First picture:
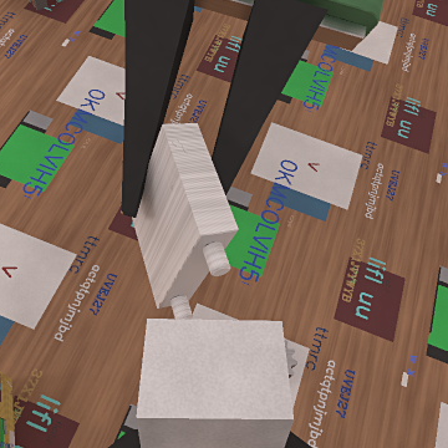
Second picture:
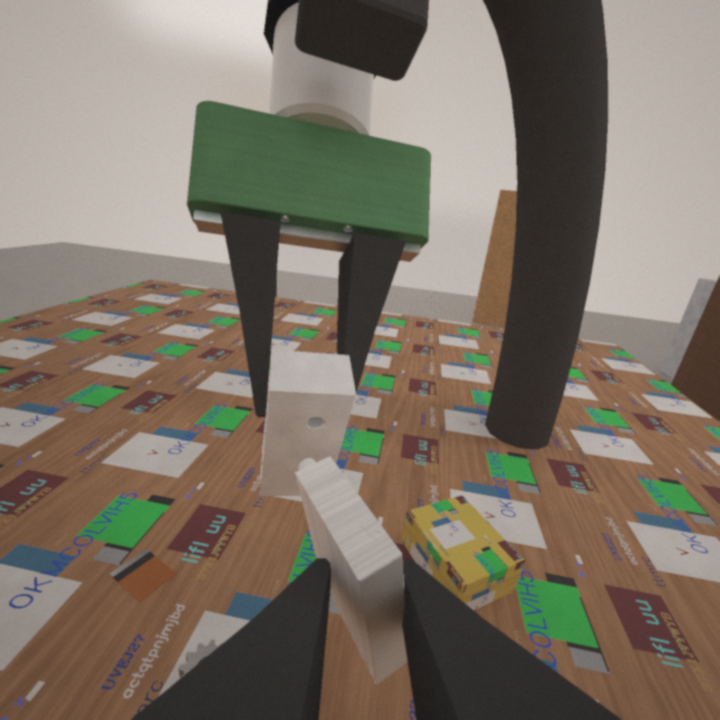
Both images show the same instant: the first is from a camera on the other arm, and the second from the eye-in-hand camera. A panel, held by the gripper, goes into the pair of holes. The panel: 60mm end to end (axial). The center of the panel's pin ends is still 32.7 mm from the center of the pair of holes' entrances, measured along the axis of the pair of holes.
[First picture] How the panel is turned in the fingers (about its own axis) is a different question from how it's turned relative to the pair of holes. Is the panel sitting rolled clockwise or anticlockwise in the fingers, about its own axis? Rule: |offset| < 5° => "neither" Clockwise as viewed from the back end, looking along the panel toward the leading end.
anticlockwise

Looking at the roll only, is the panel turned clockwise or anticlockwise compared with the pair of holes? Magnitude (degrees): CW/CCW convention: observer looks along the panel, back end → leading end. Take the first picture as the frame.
anticlockwise, 14°

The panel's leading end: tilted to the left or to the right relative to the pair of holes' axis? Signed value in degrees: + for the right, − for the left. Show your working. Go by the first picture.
Leading end at (201, 298)
50 mm back along its center line: (166, 191)
If it were straight, that would be at (203, 208)
The difference has a component of 35.7 px to the left
At about 2.27 px/mm, that's 35.7 / 2.27 = 15.7 mm
Its back end leans asin(15.7 / 50) = 18° that way, so its leading end points to the right
=> 18

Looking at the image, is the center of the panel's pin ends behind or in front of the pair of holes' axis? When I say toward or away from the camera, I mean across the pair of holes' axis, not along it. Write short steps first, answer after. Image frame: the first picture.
The first picture: leading end at (201, 298), pair of holes at (199, 391)
The second picture: leading end at (314, 502), pair of holes at (309, 453)
Let g be the gap along the axis, d the offset away from the first picture's camera, and s the offset to the right in the first picture
s ≈ 0.1 mm
In the first picture it looks 32.9 mm out along the axis: 0.9 g - 0.44 d = 32.9
In the second picture it looks 21.6 mm out along the axis: 0.81 g + 0.58 d - 0.1 s = 21.6
Solving: g = 32.5 mm, d = -8.2 mm
=> in front

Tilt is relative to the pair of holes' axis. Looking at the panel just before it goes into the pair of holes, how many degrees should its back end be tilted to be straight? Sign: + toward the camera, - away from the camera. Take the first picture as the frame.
-17°

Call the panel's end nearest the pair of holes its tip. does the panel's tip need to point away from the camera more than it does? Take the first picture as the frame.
no

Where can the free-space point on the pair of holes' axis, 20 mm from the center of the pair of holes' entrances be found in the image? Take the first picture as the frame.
(200, 339)

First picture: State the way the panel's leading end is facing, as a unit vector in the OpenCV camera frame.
[0.31, 0.83, -0.46]

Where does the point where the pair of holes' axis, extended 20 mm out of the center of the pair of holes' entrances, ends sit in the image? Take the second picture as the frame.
(310, 487)

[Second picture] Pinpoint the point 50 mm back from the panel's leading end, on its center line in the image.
(372, 600)

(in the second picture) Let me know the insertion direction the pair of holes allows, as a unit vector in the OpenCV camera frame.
[-0.14, -0.65, 0.74]

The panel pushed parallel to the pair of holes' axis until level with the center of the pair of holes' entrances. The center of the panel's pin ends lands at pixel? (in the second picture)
(311, 443)

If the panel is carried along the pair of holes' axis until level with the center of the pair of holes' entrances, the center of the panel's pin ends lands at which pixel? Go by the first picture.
(199, 379)

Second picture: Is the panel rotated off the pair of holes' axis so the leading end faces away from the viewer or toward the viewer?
away
